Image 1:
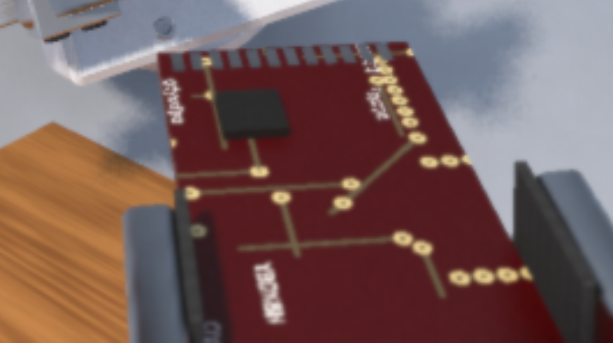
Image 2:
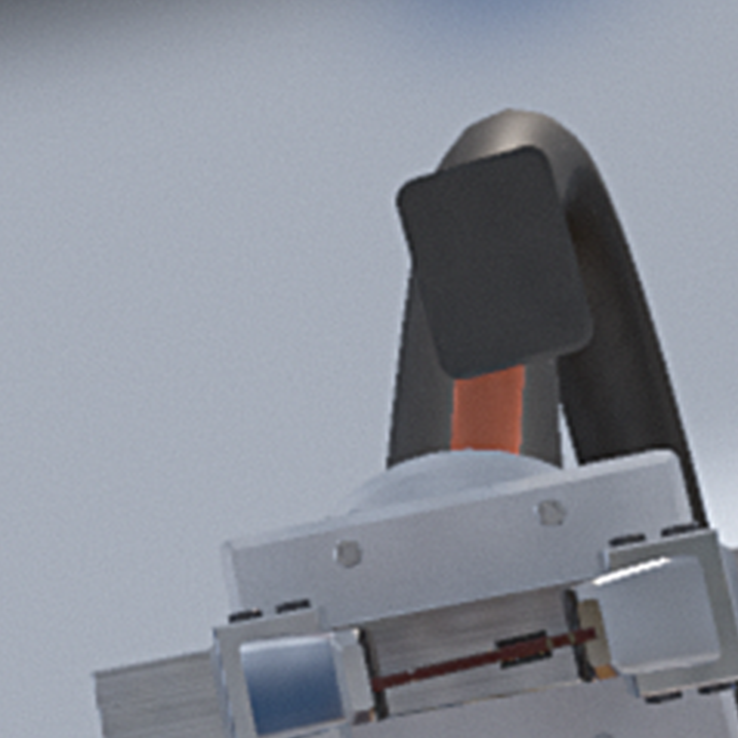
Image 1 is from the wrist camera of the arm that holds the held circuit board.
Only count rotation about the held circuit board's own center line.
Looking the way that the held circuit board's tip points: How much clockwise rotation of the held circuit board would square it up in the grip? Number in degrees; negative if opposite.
-3
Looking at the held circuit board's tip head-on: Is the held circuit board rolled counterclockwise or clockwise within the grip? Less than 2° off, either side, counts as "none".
counterclockwise
